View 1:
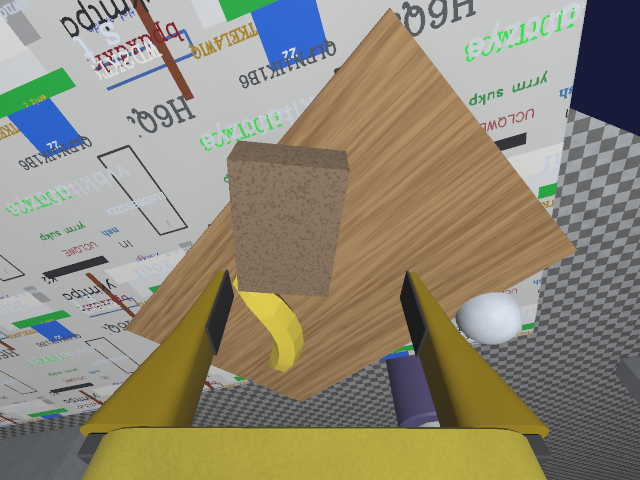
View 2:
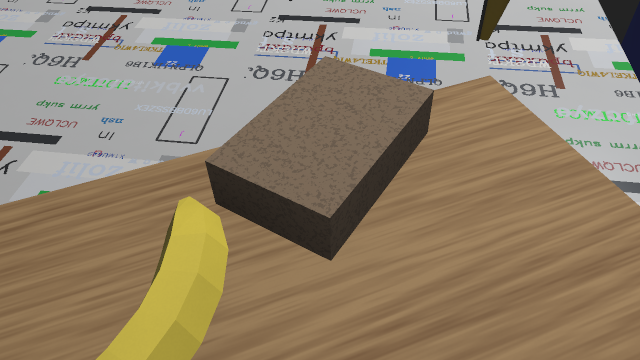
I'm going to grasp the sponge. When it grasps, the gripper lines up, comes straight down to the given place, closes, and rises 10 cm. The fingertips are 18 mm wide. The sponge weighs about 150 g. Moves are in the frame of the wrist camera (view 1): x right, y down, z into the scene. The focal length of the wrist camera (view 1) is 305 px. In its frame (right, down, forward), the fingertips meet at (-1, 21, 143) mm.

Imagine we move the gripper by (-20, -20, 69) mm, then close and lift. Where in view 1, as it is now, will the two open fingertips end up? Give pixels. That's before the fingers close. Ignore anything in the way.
(230, 239) and (346, 240)

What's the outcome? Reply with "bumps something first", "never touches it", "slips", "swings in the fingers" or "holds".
holds

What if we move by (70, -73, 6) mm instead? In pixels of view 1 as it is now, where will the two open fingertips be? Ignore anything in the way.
(379, 130) and (543, 132)

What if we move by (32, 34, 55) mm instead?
(306, 323) and (429, 324)

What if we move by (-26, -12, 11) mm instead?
(186, 256) and (345, 257)

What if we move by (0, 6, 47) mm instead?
(253, 282) and (382, 283)

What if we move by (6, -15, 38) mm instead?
(260, 248) and (395, 249)

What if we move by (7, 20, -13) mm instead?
(239, 334) and (428, 335)

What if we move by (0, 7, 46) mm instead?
(252, 283) and (382, 284)
